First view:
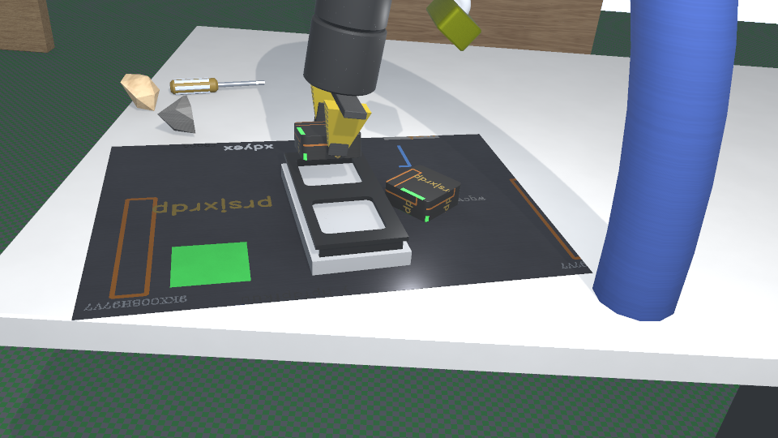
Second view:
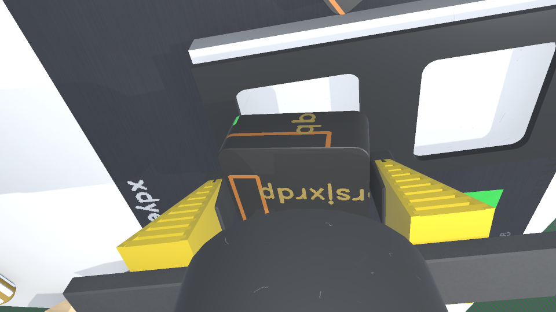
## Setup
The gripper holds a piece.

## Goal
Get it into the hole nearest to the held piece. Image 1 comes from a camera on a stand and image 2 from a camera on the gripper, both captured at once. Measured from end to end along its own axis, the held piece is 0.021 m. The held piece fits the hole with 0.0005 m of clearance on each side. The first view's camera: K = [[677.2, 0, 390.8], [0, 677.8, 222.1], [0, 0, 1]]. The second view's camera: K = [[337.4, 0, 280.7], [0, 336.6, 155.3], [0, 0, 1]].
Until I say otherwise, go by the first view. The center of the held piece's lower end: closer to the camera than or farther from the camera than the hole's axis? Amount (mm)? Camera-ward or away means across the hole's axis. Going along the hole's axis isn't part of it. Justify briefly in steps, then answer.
The first view: leading end at (327, 151), hole at (329, 170)
The second view: leading end at (304, 164), hole at (303, 133)
Let g be the gap along the axis, d the offset away from the first view's camera, and s the offset to the right in the first view
s ≈ -2.3 mm
In the first view it looks 16.9 mm out along the axis: 0.89 g + 0.46 d = 16.9
In the second view it looks -0.7 mm across the axis (right is positive): -0.99 d + 0.17 s = -0.7
Solving: g = 18.8 mm, d = 0.3 mm
Answer: 0.3 mm farther
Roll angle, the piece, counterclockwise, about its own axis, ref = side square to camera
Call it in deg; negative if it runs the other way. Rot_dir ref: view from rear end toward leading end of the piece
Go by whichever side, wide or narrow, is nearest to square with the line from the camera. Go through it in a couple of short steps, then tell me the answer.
Across its leading end, its midline runs from (298, 152) to (355, 149)
Square to the camera, that would run from (297, 150) to (356, 151)
So it's rolled about 11° counterclockwise
Answer: +11
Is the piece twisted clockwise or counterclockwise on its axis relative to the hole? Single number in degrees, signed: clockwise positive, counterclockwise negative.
+1
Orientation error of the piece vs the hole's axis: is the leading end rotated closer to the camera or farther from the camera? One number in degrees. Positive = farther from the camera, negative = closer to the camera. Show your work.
Leading end at (327, 151)
10 mm back along its center line: (326, 140)
If it were straight, that would be at (327, 140)
The difference has a component of 0.9 px farther from the camera
At about 0.49 px/mm, that's 0.9 / 0.49 = 1.8 mm
Its rear end leans asin(1.8 / 10) = 10° that way, so its leading end points closer to the camera
Answer: -10
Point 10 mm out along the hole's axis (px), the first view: (329, 160)
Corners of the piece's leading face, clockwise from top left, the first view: (293, 144), (349, 142), (362, 157), (302, 160)
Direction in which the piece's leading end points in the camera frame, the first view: [-0.03, 0.93, 0.37]
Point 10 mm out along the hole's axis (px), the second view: (304, 147)
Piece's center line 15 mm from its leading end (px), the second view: (299, 190)
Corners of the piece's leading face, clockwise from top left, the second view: (230, 114), (368, 109), (367, 207), (257, 204)
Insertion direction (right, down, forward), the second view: [-0.01, -0.64, 0.77]
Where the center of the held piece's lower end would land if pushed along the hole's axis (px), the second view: (301, 137)
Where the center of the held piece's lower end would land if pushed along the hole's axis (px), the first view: (326, 169)
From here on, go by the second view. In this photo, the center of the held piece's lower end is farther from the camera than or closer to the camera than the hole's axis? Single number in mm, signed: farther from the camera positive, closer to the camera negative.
+2.2
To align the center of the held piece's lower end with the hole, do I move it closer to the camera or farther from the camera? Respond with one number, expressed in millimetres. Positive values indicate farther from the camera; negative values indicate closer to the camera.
-2.2
